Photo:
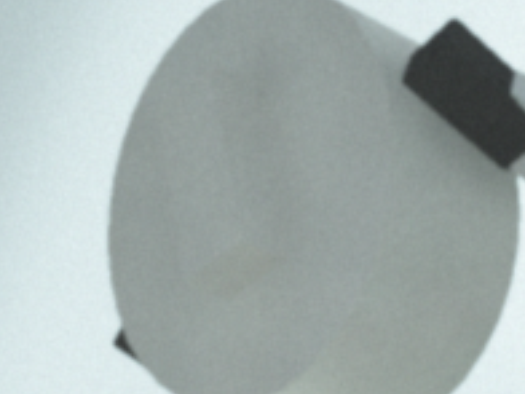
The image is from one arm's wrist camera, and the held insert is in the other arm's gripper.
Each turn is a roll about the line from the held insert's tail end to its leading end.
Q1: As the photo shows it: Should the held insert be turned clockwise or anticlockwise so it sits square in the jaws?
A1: anticlockwise

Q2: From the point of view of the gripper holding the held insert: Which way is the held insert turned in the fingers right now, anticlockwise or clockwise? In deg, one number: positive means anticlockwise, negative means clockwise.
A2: 5

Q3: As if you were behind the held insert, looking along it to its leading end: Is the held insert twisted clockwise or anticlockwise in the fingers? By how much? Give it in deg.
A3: 5 deg anticlockwise

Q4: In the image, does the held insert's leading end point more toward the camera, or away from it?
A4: toward

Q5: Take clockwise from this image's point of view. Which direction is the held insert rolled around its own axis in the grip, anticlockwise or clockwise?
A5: clockwise
